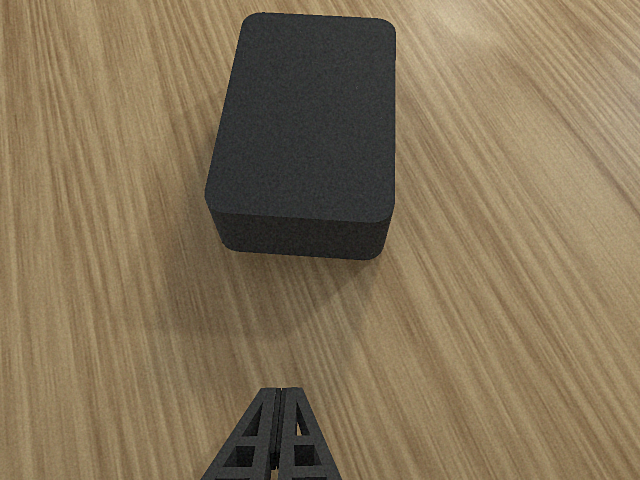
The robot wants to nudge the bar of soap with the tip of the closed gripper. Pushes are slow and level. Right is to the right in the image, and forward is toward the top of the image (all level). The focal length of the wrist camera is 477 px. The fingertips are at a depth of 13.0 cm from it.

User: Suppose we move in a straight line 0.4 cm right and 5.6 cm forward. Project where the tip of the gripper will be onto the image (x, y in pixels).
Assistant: (300, 217)

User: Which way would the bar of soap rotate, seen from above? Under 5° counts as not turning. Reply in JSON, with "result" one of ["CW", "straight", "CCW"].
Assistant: {"result": "straight"}
